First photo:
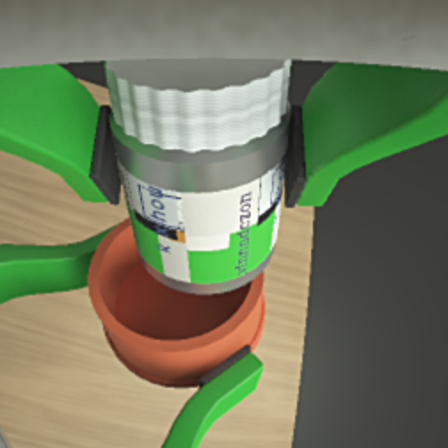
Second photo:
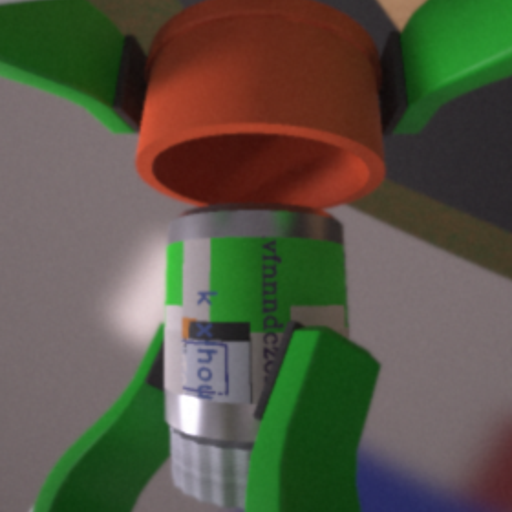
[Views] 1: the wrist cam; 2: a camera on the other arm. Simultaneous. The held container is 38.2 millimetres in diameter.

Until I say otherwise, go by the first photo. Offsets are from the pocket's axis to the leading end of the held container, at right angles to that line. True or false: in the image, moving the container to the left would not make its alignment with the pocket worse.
True
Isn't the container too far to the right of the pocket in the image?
Yes
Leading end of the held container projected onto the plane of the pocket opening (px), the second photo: [256, 196]
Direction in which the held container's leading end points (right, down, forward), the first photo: [0.02, 0.74, 0.67]
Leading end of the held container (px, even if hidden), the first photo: [206, 240]
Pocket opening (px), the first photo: [174, 269]
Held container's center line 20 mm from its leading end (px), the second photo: [256, 312]
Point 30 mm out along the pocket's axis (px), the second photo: [256, 331]
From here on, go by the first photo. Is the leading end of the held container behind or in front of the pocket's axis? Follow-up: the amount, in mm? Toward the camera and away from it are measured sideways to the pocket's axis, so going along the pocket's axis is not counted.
4.2 mm behind
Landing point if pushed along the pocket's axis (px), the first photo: [207, 252]
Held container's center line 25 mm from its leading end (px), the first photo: [202, 171]
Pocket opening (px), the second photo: [259, 180]
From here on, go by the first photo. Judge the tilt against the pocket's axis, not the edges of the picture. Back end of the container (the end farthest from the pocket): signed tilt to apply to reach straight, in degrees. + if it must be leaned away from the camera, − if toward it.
-3°
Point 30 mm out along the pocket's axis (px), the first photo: [159, 196]
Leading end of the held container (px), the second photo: [255, 221]
